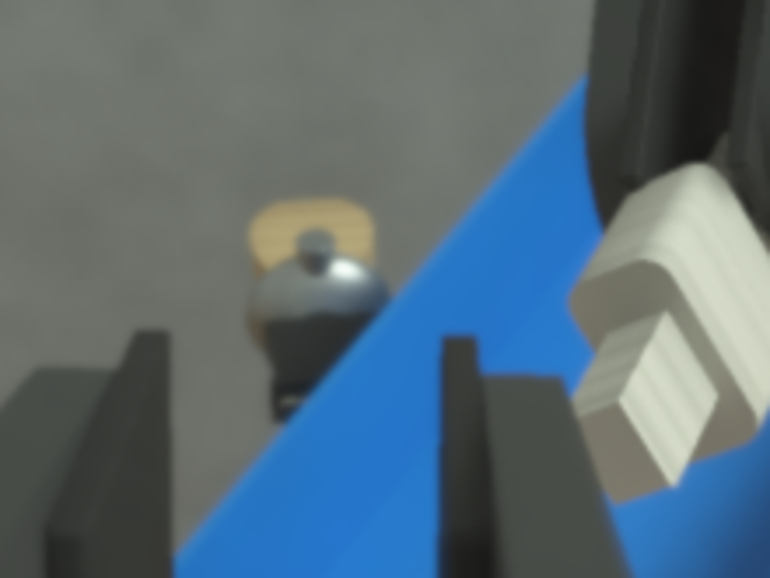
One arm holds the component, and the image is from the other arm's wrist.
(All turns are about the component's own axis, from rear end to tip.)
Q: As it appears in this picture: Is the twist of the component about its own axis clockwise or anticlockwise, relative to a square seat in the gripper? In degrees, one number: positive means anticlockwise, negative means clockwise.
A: 16
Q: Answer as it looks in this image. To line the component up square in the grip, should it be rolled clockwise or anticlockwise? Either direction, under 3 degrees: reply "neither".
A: Clockwise
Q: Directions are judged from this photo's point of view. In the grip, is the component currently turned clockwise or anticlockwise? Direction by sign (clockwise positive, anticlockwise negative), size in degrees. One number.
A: -16
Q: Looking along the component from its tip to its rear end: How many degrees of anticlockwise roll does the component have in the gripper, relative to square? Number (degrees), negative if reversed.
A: 16
